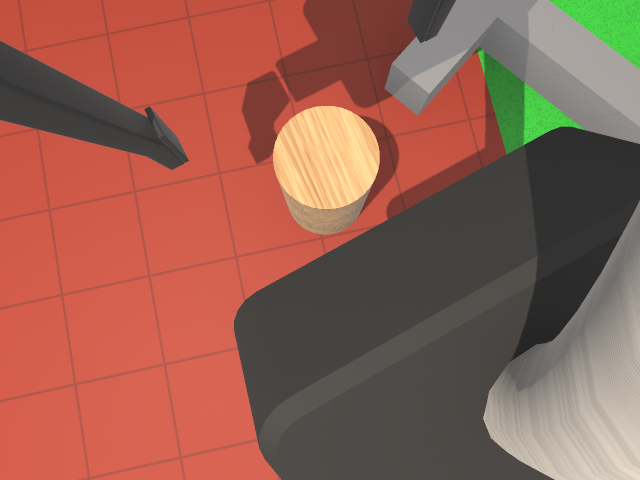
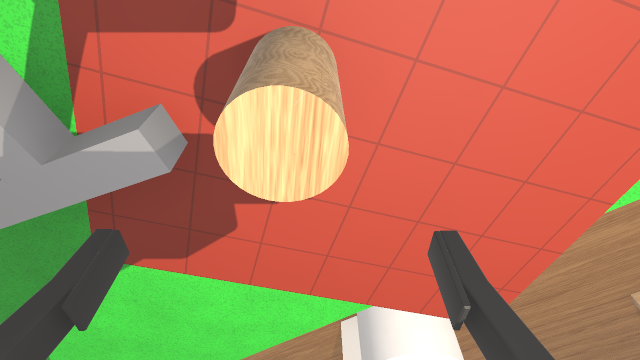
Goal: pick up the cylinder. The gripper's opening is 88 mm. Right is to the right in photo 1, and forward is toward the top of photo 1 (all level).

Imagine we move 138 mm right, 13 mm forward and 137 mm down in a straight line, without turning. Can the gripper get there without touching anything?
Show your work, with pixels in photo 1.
Path of the gripper's tip: (300, 89) to (525, 166)
Height above the table: 86 mm to -51 mm
After 37 mm, a finger hits the cylinder at (274, 168).
Answer: No
